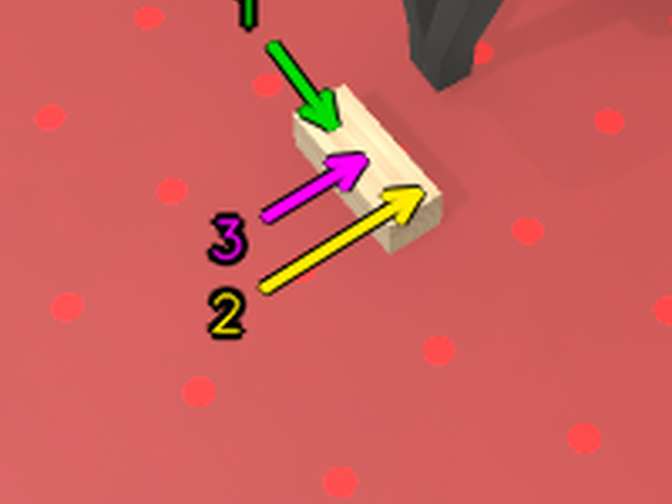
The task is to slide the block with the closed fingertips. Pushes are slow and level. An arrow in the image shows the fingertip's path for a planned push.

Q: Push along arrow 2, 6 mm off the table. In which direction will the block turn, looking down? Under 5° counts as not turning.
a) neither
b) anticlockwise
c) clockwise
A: b

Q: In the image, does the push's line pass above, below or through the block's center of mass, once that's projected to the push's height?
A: Below it

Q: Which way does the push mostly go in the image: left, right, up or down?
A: right

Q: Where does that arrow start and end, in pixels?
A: From (265, 287) to (416, 193)
